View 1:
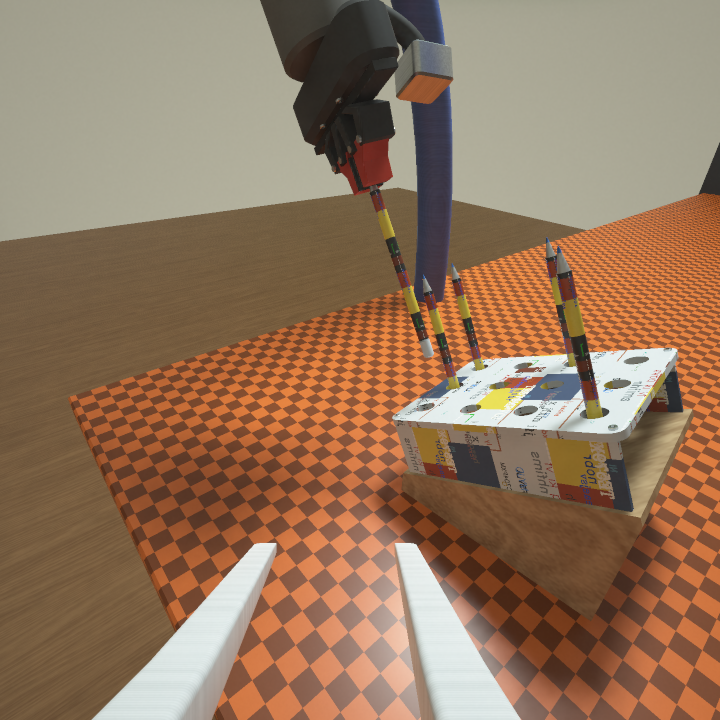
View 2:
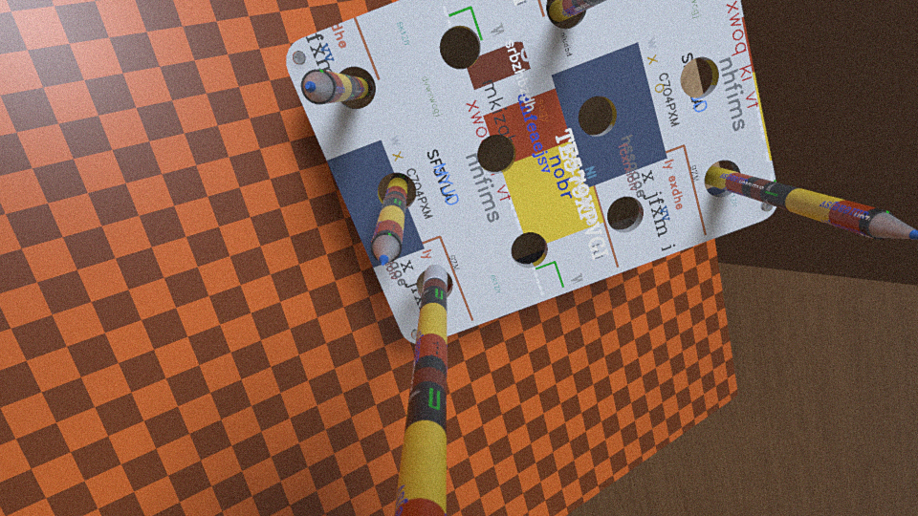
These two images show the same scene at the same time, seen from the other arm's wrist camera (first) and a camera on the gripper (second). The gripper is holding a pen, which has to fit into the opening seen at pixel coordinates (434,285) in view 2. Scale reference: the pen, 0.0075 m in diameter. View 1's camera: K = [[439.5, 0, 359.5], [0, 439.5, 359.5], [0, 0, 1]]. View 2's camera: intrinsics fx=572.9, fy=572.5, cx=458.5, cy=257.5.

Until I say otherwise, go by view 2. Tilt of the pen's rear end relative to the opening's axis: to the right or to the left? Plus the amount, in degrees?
Left, 3°
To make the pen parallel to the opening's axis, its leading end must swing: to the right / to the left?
Left
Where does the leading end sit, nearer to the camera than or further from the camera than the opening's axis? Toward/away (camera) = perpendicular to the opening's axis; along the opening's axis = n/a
Nearer
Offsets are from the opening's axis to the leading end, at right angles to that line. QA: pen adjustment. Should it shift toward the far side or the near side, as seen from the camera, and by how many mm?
Far side, 15.4 mm
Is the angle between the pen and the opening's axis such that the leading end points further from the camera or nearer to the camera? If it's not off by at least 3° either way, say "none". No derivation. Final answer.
none
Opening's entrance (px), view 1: (425, 407)
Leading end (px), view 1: (429, 356)
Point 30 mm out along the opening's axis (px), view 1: (414, 369)
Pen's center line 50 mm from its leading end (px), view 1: (407, 291)
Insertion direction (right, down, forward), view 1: [0.30, 0.93, 0.20]
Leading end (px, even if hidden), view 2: (435, 274)
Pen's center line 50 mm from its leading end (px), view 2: (431, 341)
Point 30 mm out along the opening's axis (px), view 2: (437, 314)
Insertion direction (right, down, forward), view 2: [-0.07, -0.28, 0.96]
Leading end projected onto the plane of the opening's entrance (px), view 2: (432, 247)
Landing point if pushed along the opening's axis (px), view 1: (442, 399)
